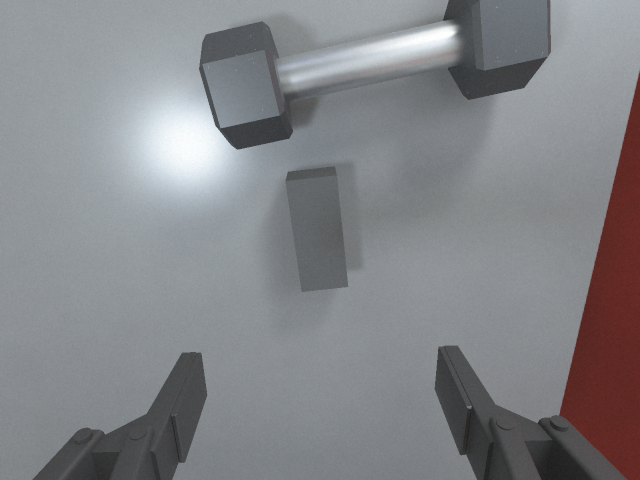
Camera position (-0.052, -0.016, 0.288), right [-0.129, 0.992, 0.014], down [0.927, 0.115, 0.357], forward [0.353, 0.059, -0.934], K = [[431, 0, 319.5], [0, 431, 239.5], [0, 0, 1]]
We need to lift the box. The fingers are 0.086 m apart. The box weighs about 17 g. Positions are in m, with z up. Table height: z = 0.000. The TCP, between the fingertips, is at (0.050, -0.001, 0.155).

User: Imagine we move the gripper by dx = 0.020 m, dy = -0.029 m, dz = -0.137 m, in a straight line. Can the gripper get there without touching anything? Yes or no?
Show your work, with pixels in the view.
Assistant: Path of the gripper's tip: (320, 370) to (271, 262)
Height above the table: 0.155 m to 0.018 m
After 0.133 m, a finger hits the box at (338, 251).
Answer: No

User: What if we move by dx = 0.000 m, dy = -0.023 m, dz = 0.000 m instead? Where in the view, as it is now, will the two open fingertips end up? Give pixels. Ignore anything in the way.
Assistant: (141, 367) and (374, 361)
